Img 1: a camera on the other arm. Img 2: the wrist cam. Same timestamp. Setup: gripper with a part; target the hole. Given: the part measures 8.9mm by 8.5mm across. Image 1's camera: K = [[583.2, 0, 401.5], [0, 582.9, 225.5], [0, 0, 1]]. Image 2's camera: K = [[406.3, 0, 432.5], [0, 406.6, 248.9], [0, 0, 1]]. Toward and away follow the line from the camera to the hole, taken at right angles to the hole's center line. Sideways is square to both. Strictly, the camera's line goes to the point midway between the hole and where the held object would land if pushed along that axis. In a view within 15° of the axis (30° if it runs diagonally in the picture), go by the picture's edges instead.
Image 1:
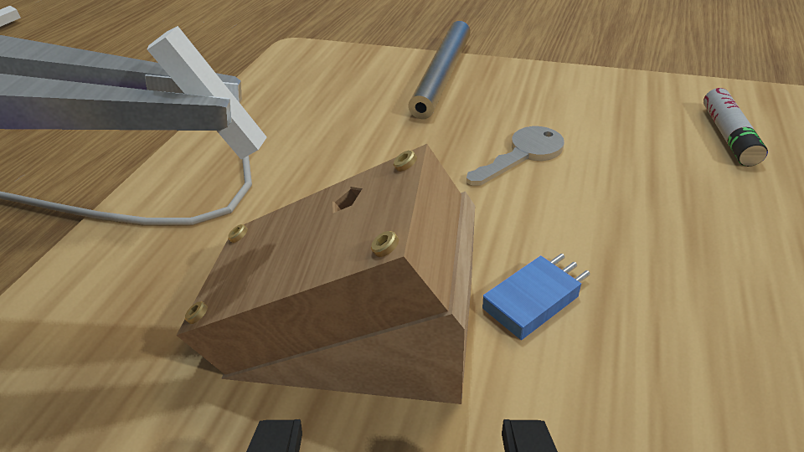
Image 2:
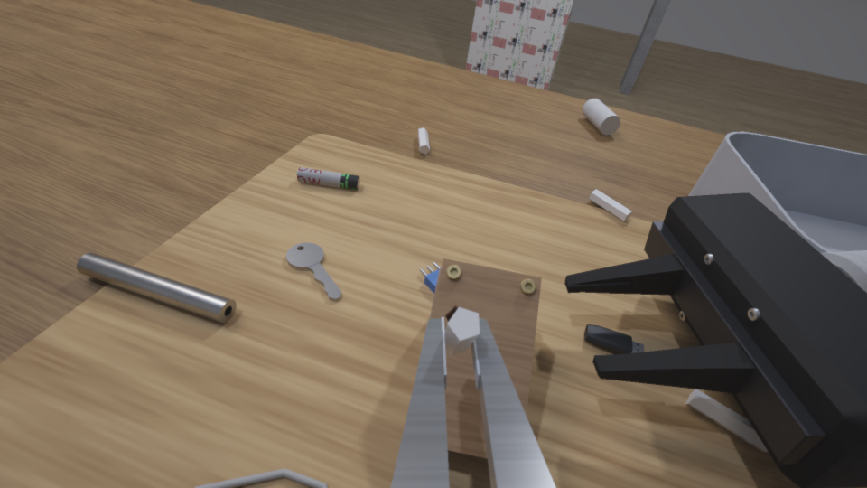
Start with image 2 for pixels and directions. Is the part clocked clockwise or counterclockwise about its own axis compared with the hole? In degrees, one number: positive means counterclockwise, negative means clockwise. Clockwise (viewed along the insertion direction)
11

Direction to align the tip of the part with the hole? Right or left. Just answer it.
right

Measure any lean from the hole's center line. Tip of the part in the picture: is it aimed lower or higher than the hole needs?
lower

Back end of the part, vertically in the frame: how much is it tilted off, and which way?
2°, up

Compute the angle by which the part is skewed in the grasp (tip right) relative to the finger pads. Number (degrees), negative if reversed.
-1

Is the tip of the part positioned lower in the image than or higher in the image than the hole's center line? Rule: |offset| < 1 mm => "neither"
lower

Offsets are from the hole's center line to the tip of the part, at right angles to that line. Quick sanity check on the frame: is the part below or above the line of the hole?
Below
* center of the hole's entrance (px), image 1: (345, 198)
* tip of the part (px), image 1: (252, 147)
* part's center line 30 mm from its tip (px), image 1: (171, 49)
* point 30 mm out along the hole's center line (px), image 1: (275, 112)
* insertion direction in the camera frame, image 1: [0.53, 0.68, 0.51]
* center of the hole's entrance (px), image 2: (457, 318)
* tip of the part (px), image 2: (454, 343)
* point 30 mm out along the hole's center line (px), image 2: (464, 303)
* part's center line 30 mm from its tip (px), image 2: (463, 325)
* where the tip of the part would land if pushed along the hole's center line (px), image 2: (450, 350)
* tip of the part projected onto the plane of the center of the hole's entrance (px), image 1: (309, 212)
